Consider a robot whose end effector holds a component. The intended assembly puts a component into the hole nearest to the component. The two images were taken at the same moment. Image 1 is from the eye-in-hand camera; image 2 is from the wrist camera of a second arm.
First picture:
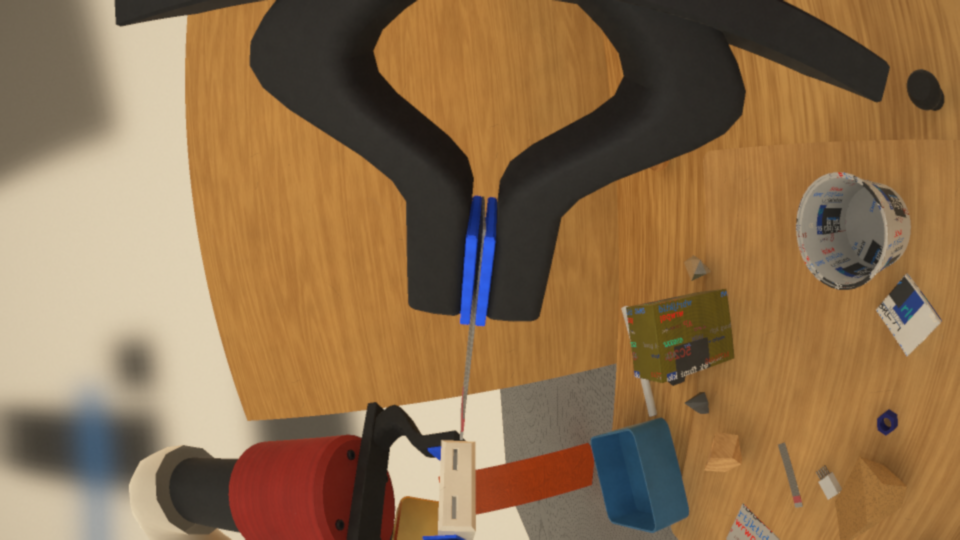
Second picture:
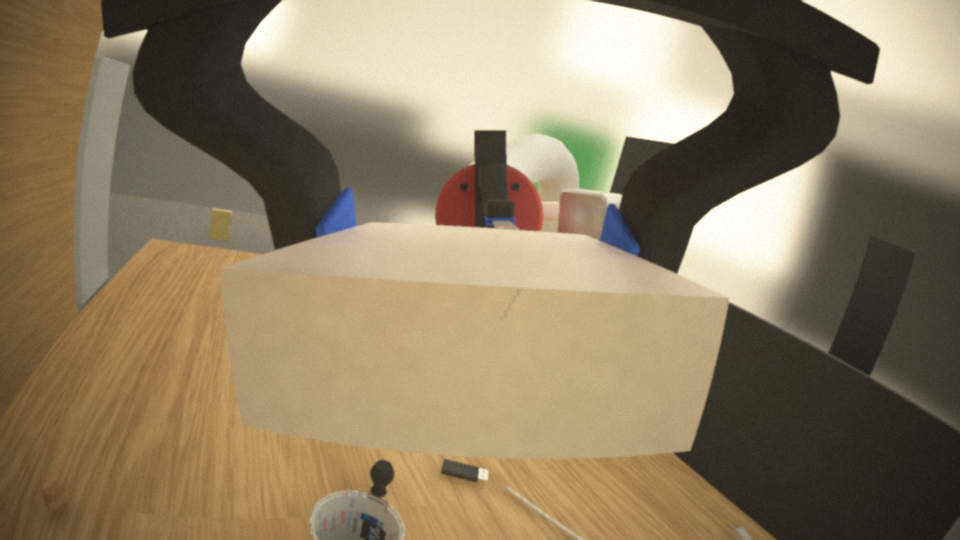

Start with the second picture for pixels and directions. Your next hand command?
It's lined up and straight, so guide it straight in.
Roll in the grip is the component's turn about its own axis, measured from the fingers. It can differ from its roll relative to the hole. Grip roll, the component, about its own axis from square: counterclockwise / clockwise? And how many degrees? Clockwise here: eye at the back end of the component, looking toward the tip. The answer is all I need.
Counterclockwise, 4 degrees
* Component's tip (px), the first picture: [461, 424]
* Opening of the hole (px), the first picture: [454, 507]
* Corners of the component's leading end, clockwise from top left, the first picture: [460, 408], [463, 409], [462, 440], [460, 440]
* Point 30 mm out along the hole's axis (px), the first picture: [456, 481]
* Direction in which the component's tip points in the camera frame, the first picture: [-0.08, 0.77, 0.64]
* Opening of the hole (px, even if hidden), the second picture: [531, 261]
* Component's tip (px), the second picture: [507, 229]
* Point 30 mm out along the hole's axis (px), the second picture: [517, 242]
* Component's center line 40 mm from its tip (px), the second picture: [501, 222]
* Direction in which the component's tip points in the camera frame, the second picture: [0.00, 0.18, -0.98]
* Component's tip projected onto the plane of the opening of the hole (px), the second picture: [532, 261]
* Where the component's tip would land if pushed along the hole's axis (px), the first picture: [454, 507]
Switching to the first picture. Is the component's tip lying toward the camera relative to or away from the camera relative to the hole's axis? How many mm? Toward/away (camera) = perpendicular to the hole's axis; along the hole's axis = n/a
0 mm
